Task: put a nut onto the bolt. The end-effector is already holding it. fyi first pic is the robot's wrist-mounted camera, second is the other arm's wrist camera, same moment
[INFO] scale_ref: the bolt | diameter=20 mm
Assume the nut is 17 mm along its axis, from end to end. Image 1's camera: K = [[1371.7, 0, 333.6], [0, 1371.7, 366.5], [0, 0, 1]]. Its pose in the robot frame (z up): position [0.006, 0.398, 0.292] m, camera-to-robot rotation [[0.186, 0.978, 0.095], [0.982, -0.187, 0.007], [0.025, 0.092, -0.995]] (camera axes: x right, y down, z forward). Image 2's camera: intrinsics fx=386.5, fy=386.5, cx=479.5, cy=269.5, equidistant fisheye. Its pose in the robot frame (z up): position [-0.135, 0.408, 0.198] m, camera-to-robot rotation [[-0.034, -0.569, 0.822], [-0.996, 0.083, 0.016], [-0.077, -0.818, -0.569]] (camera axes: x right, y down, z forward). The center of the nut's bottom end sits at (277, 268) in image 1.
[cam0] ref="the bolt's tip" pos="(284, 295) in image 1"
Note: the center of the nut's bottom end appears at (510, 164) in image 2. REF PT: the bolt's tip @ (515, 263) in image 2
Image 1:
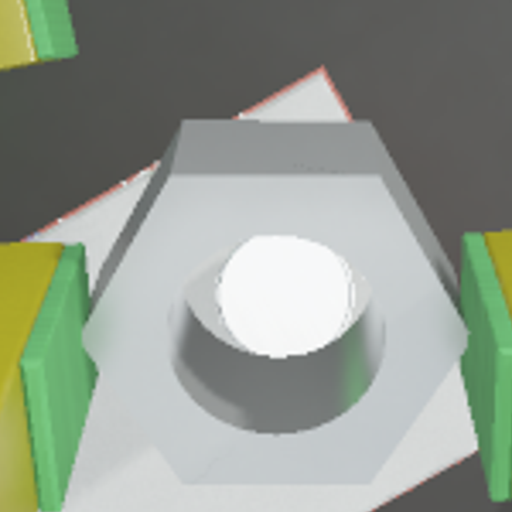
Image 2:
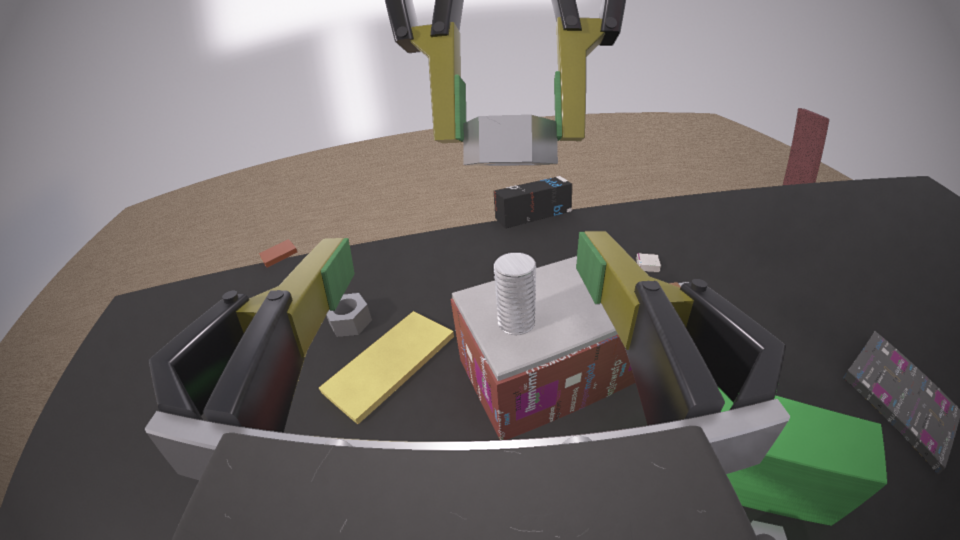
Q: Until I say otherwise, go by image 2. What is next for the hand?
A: Swing the nut's rear end 21.6 degrees to the near side, pivoting on its leading end. Move the nut 5 mm to the far side. Then slide it straight on.
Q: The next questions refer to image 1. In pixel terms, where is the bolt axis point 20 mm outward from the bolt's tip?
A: (282, 301)
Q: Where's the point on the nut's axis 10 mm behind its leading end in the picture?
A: (276, 308)
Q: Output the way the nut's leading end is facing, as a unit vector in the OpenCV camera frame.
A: [-0.03, -0.45, 0.89]
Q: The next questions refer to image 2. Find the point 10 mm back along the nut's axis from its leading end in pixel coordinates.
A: (509, 139)
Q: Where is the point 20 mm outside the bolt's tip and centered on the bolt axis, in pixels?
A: (513, 225)
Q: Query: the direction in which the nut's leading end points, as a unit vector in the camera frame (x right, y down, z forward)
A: [0.02, 0.97, 0.23]
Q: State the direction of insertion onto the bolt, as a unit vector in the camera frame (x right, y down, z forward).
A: [0.08, 0.82, 0.57]
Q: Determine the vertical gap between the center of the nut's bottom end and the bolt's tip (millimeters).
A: 50
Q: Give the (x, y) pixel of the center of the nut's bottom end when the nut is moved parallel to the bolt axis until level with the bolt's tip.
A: (514, 269)
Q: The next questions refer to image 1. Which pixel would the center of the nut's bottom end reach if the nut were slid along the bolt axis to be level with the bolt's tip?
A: (283, 261)
